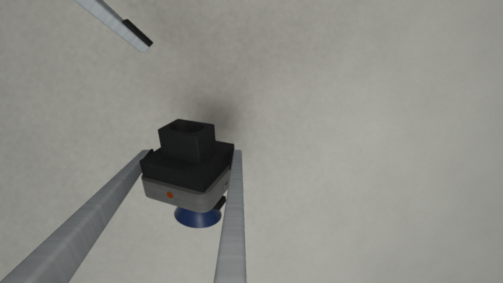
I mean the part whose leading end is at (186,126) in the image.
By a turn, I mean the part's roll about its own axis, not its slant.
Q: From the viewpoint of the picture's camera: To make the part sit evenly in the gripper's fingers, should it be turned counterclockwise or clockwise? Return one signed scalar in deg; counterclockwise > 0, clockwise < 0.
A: +21
